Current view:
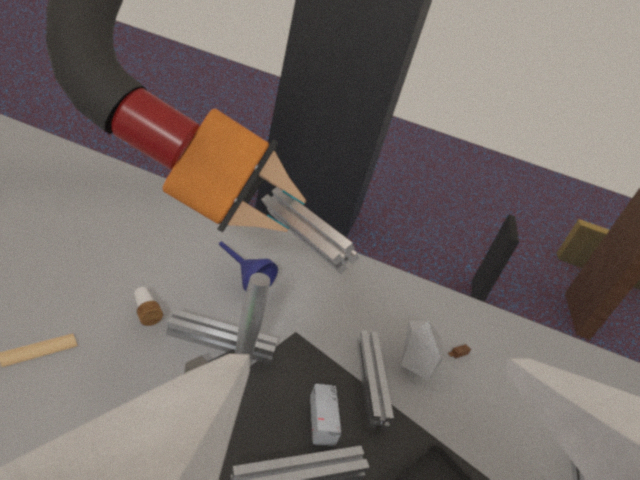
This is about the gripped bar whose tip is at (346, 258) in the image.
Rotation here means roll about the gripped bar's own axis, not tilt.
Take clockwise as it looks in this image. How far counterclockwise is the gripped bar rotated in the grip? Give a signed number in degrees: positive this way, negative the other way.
-18
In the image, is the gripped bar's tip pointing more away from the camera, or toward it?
toward
